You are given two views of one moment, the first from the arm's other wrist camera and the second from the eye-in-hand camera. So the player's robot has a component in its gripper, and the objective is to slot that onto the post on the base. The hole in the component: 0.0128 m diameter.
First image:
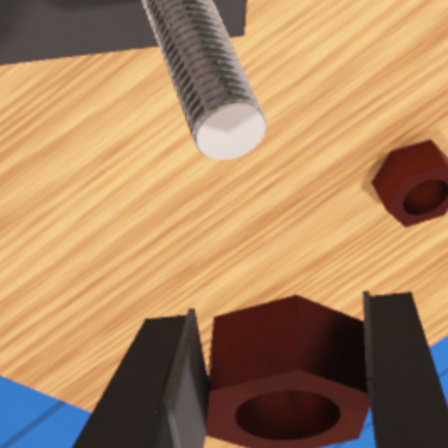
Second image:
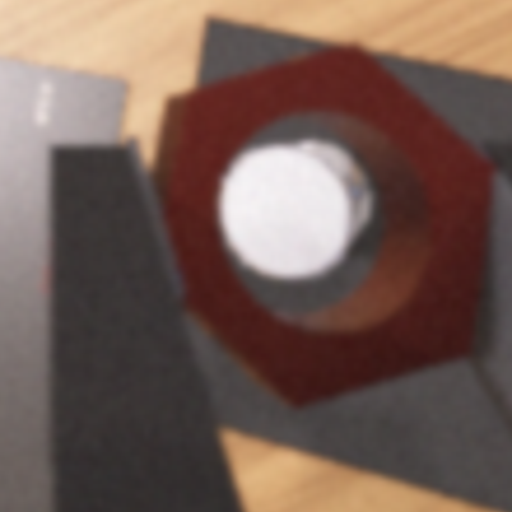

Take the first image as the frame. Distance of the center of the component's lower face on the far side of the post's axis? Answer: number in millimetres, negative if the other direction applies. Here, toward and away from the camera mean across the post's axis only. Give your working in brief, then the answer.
Leading end at (286, 341), post at (231, 133)
Gap along the axis ≈ 37.1 mm
Pushed straight on, it lands at (212, 147)
Its miss has a component of 5.6 px away from the camera
Scale that way ≈ 4.54 px/mm
Offset = 5.6 / 4.54 = 1.2 mm
Answer: 1.2
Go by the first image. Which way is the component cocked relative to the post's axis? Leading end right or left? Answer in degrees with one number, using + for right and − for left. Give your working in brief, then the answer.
Leading end at (286, 341)
10 mm back along its center line: (287, 414)
If it were straight, that would be at (312, 408)
The difference has a component of 24.9 px left
At about 8.39 px/mm, that's 24.9 / 8.39 = 3.0 mm
Its tail end leans asin(3.0 / 10) = 17° that way, so its leading end points right
Answer: 17
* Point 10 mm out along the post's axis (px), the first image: (249, 178)
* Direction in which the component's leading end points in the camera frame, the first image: [-0.05, -0.71, 0.70]
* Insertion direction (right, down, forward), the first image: [-0.34, -0.65, 0.68]
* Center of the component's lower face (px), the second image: (288, 213)
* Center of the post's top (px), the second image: (285, 211)
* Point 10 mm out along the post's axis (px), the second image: (275, 217)
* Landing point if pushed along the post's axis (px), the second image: (322, 195)
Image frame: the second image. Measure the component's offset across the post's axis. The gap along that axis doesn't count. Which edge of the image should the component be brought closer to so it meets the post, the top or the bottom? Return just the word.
bottom
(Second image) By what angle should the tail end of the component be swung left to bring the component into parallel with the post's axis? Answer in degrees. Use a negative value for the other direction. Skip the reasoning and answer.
17
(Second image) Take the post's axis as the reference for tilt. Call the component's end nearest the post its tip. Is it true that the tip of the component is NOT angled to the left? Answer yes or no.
no
